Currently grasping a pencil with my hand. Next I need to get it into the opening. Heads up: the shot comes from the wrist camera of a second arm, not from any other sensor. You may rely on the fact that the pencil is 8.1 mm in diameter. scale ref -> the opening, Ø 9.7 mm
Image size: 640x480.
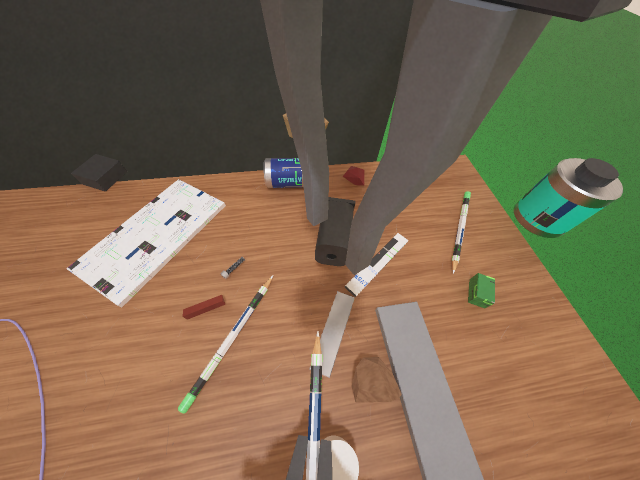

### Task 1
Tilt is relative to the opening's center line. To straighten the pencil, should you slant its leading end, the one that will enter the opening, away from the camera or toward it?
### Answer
away

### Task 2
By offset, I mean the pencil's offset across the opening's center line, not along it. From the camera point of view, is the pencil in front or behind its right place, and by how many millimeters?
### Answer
In front, 4.2 mm

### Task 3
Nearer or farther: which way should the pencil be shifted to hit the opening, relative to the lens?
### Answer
Farther

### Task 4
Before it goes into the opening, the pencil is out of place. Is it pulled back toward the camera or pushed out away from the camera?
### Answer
Pulled back

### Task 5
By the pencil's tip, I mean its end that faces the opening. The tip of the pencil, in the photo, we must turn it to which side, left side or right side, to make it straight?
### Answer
right

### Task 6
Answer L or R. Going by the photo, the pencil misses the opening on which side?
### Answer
L

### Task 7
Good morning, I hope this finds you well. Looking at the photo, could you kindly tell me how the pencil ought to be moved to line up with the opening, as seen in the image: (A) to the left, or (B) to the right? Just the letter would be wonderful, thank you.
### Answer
B

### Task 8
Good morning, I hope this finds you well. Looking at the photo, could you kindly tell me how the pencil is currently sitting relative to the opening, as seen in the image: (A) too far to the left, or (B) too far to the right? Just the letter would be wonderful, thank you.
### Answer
A
